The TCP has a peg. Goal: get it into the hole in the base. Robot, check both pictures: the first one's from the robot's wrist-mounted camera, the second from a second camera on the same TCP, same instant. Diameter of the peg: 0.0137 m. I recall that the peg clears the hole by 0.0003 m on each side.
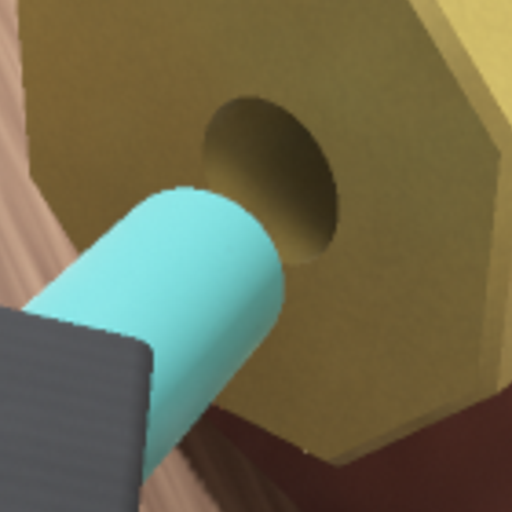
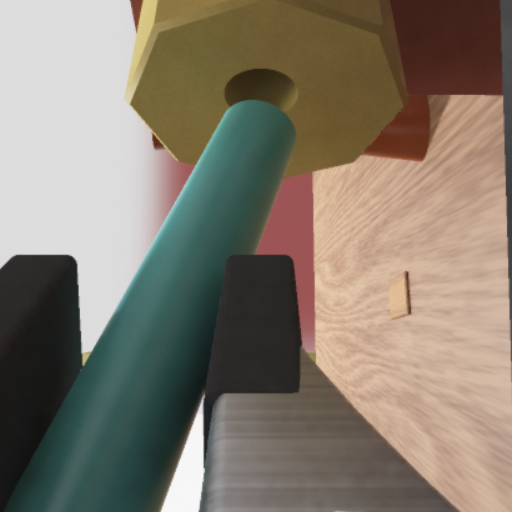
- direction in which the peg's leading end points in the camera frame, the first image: [0.31, -0.49, 0.82]
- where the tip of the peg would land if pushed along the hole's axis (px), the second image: [261, 81]
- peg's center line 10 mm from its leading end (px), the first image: [156, 319]
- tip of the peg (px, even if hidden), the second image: [261, 127]
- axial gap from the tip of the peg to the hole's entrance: 11 mm
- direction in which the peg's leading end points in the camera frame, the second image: [0.25, -0.54, 0.80]
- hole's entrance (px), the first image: [269, 182]
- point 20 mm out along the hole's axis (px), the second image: [260, 180]
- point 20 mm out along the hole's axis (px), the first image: [93, 282]
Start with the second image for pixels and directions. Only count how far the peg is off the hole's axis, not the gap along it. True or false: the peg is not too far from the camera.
True
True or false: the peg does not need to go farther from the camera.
False
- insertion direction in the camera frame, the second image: [0.00, -0.77, 0.64]
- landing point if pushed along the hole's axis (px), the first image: [300, 211]
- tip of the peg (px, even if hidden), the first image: [206, 266]
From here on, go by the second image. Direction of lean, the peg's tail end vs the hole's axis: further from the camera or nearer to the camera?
nearer
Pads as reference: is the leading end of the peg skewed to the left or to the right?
right
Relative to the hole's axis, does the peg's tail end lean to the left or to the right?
left
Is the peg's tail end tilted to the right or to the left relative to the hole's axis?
left
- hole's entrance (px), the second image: [261, 94]
